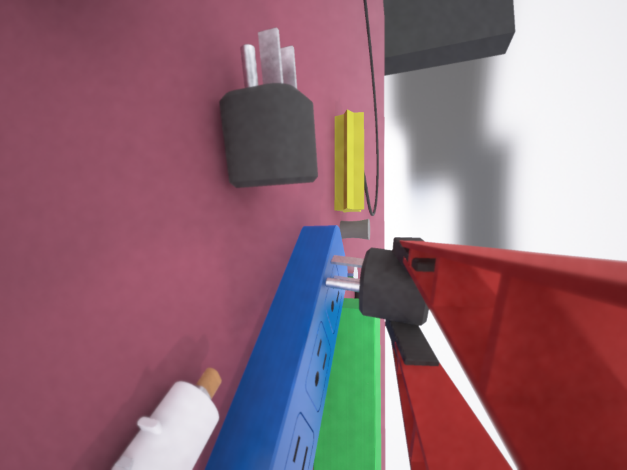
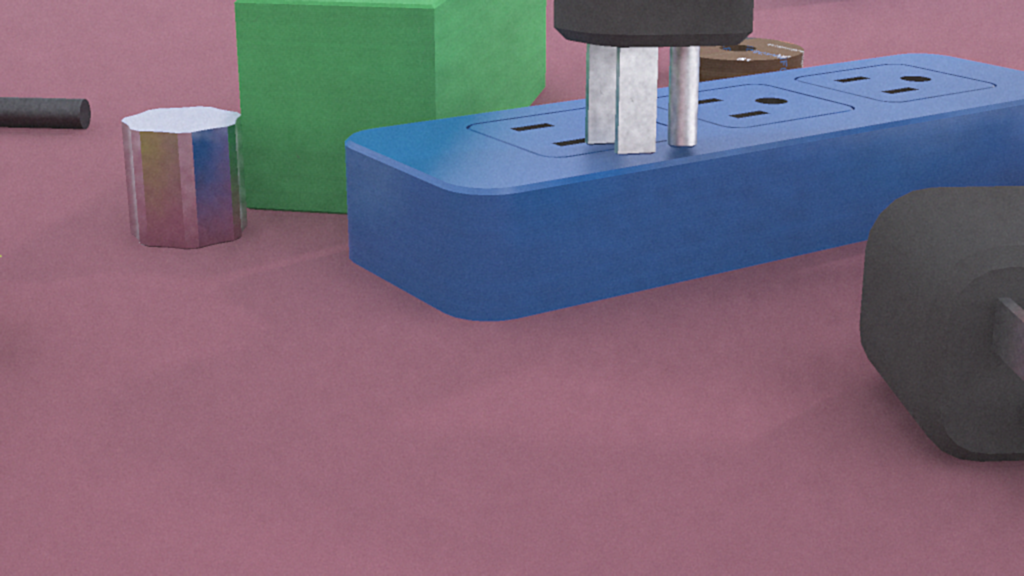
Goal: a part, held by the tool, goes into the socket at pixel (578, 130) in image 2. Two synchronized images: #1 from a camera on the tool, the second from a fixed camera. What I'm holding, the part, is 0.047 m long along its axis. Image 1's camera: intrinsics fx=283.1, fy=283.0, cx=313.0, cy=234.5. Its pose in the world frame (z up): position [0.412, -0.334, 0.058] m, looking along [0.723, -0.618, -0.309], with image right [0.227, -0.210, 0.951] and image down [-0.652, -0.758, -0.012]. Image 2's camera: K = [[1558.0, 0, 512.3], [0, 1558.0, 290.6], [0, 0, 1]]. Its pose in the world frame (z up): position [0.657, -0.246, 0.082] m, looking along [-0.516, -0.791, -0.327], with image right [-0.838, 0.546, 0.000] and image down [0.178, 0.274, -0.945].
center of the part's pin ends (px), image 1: (329,275)
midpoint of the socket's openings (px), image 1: (334,297)
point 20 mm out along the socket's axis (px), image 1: (371,299)
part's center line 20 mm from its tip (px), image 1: (369,281)
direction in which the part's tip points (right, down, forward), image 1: [-0.95, -0.10, 0.30]
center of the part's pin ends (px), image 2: (648,148)
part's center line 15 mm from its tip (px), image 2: (650,54)
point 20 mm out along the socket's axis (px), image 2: (579,13)
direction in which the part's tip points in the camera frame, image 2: [-0.01, 0.98, 0.22]
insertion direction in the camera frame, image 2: [0.00, 0.94, 0.33]
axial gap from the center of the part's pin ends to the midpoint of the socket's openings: 0.7 mm
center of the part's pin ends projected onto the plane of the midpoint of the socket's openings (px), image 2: (648,152)
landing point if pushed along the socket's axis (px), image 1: (328,275)
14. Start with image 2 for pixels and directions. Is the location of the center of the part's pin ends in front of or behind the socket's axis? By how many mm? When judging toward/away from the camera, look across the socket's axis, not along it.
14.5 mm in front
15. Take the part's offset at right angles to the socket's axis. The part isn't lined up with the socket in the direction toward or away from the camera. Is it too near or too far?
Too near
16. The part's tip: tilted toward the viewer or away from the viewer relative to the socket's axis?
toward
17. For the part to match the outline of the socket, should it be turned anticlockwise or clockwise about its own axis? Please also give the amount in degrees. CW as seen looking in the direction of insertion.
14° anticlockwise
